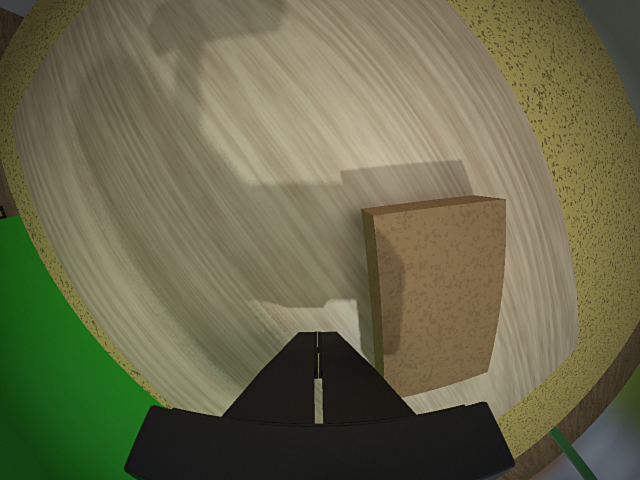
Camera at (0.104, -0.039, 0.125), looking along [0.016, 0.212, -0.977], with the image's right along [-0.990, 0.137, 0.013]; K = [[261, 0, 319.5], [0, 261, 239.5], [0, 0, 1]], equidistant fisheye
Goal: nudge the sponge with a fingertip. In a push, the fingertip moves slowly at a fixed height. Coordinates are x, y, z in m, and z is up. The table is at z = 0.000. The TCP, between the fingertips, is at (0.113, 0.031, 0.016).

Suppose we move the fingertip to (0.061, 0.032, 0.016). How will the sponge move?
It slides, and turns counterclockwise by about 15° (seen from above).

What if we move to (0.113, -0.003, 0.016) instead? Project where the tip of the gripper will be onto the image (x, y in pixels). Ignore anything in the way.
(307, 270)

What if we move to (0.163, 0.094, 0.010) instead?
(256, 411)
